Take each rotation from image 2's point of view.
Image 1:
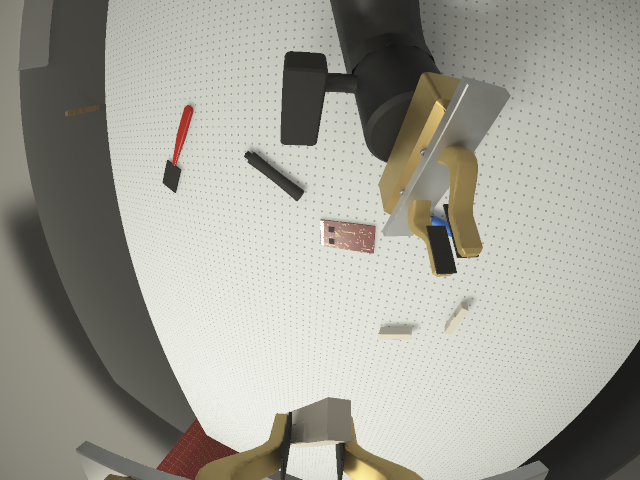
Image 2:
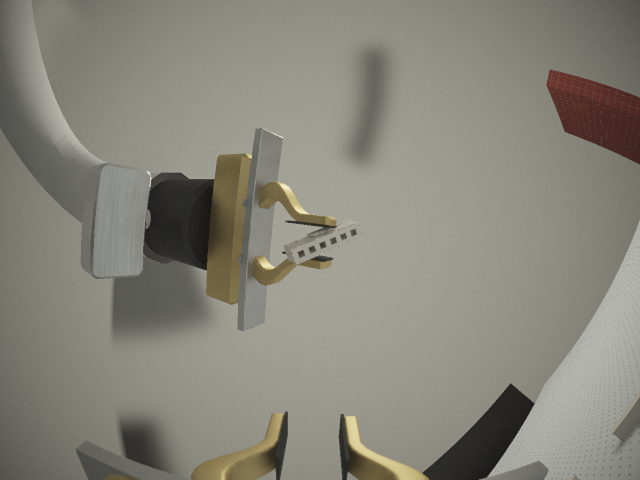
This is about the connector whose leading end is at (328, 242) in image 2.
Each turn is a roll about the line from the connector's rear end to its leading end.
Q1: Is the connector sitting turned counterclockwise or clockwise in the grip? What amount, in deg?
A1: Counterclockwise, 26 degrees
